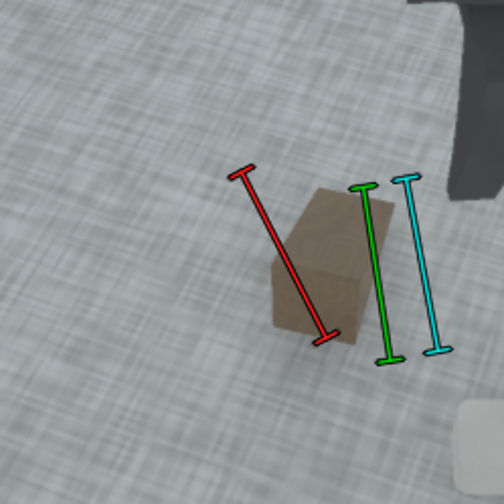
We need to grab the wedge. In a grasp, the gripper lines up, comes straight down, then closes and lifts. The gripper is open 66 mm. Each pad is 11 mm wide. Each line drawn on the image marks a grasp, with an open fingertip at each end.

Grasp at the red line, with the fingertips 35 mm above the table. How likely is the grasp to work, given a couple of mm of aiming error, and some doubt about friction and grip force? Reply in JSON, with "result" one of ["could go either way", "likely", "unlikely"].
{"result": "unlikely"}
